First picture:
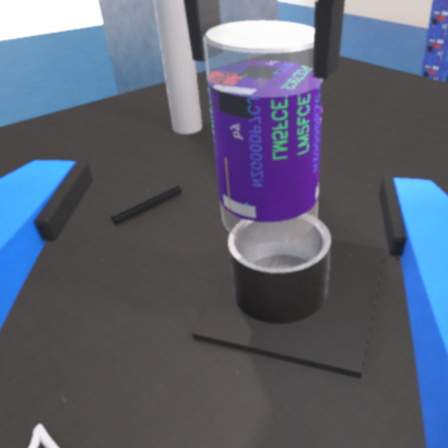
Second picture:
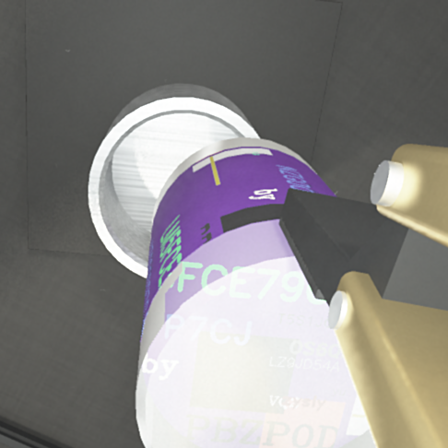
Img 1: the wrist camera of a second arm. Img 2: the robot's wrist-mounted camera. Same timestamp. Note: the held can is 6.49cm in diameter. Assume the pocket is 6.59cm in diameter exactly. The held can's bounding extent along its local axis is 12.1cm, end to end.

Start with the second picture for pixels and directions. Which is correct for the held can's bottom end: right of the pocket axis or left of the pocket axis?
Right

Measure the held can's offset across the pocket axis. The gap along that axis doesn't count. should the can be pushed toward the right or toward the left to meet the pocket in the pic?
toward the left

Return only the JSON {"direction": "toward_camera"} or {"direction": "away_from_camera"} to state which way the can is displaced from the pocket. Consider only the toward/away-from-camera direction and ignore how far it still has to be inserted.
{"direction": "away_from_camera"}

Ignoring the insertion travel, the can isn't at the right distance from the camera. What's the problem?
It's too far from the camera.
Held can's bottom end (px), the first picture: (270, 215)
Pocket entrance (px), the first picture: (280, 237)
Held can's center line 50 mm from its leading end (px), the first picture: (268, 150)
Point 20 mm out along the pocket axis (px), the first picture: (279, 216)
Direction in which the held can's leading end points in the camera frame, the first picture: [-0.03, 0.84, 0.54]
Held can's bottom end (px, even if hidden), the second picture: (239, 227)
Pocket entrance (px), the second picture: (182, 197)
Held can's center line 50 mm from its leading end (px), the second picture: (255, 278)
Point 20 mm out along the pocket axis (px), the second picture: (182, 211)
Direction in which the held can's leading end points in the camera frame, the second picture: [0.00, -0.48, 0.88]
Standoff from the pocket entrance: 35.0 mm
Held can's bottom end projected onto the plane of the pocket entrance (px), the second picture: (231, 201)
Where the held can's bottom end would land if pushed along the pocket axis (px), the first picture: (271, 255)

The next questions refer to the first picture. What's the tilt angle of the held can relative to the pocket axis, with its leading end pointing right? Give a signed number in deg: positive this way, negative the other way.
0

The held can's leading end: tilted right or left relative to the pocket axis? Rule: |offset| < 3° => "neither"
neither
